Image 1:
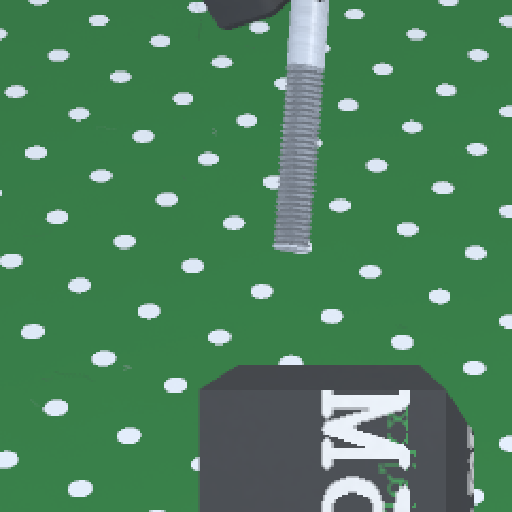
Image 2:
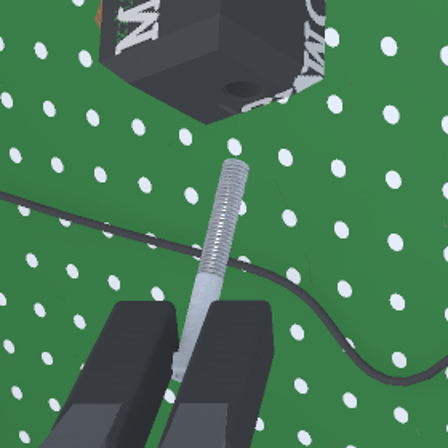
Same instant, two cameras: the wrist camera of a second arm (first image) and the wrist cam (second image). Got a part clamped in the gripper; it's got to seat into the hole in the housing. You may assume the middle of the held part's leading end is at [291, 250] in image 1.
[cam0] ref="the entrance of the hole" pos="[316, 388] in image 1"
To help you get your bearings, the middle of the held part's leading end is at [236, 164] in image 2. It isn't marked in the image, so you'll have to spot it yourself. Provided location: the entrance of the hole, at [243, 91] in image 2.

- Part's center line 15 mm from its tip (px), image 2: [207, 287]
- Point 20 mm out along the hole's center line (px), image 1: [316, 139]
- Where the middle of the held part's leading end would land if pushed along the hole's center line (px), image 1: [291, 382]
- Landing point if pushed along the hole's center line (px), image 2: [240, 79]
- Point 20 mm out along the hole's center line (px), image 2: [237, 254]
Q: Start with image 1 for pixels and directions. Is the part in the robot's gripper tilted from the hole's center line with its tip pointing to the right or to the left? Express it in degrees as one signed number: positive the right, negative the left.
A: -4
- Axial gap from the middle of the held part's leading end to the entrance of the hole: 1.05 cm
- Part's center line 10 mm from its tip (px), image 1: [301, 119]
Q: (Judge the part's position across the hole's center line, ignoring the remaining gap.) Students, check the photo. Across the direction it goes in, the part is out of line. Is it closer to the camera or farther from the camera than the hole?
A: Closer
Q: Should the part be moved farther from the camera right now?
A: Yes
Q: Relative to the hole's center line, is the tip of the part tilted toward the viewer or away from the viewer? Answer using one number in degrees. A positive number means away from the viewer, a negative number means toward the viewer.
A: 9
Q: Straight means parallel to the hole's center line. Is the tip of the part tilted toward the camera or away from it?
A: away
